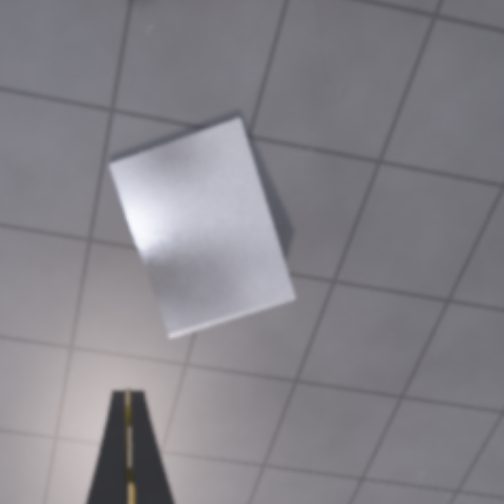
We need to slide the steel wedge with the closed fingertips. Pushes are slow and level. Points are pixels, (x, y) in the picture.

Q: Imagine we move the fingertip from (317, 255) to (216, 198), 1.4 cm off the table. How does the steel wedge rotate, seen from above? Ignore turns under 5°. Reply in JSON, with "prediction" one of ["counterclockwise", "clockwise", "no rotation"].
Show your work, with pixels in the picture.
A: In the picture, it goes mostly left.
The center of mass is at (208, 248). Projected to the push's height, it's at (210, 253).
The push's line passes above the center of mass.
Pushing left, above the center of mass, turns it counterclockwise.
Answer: {"prediction": "counterclockwise"}
